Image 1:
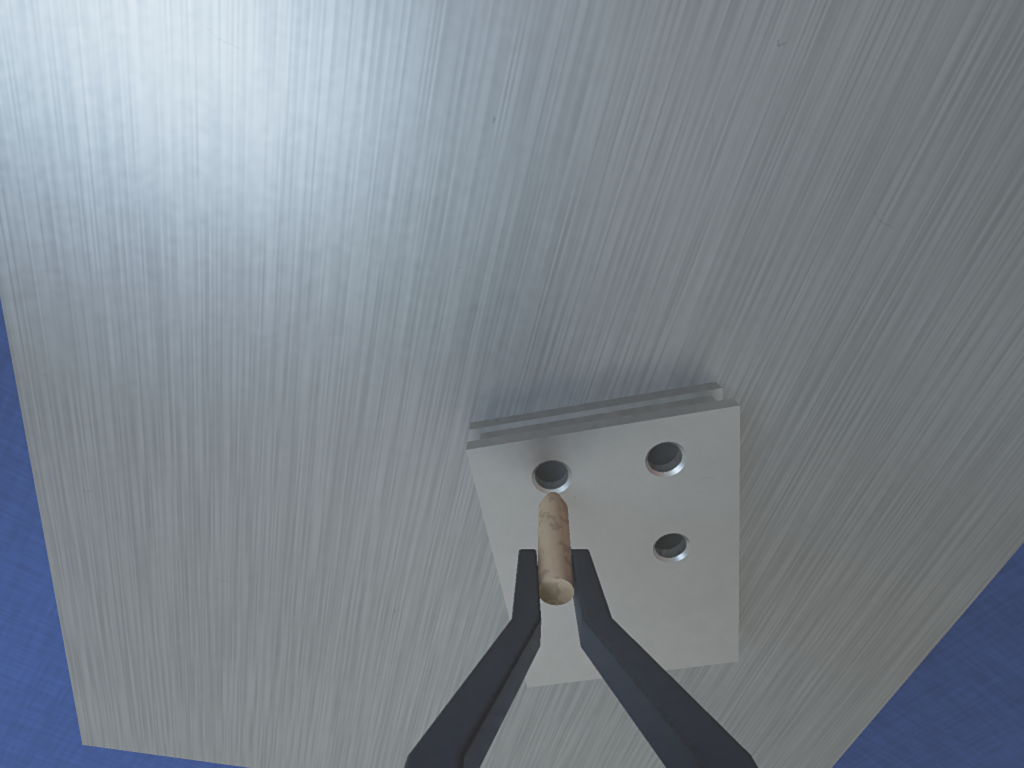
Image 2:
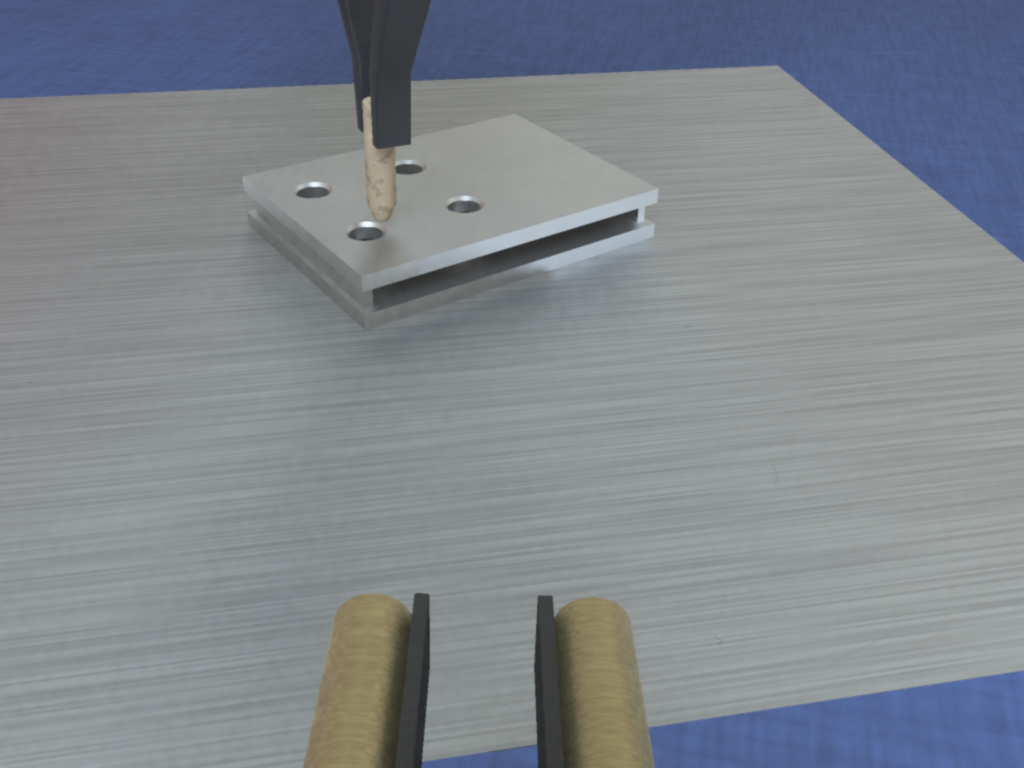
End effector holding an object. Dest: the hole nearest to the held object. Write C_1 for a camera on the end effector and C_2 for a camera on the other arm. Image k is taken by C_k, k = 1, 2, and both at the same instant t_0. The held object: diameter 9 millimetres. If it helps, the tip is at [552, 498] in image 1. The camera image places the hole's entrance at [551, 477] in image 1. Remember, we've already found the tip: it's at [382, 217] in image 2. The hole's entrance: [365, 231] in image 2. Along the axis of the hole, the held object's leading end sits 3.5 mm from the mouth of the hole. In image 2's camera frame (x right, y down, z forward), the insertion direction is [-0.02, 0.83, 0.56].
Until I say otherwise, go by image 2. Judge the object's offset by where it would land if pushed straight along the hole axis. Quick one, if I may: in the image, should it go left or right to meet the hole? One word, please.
left

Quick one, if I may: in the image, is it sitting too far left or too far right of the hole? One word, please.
right

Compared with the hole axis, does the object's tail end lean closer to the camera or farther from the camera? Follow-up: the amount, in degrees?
Closer, 4°
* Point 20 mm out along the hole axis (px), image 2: [362, 170]
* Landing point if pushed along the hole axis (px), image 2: [382, 227]
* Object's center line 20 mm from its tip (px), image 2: [380, 158]
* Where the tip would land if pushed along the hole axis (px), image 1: [551, 491]

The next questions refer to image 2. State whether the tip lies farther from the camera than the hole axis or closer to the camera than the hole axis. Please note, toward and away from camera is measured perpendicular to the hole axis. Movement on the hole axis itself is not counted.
Farther
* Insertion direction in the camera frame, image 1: [0.00, -0.40, 0.92]
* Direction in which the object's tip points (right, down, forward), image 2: [-0.04, 0.79, 0.61]
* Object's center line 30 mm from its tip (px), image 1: [555, 568]
